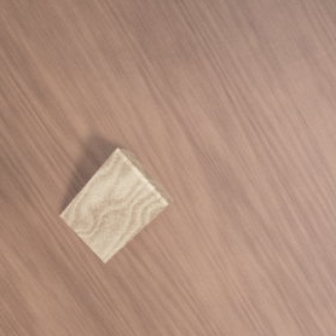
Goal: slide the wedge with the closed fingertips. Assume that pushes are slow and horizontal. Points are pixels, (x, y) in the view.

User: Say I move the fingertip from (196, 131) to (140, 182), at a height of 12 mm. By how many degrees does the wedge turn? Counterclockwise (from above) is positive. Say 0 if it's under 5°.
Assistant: 0
